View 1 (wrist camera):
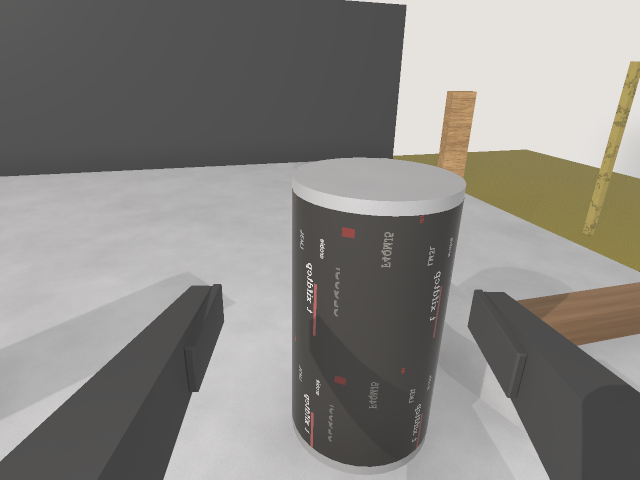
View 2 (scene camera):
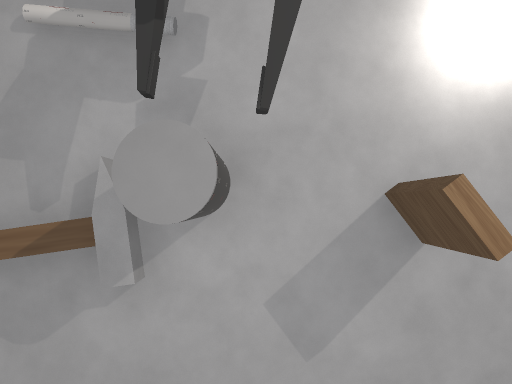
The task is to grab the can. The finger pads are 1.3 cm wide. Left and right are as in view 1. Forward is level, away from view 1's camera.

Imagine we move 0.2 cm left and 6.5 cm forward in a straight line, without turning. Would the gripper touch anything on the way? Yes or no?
Yes
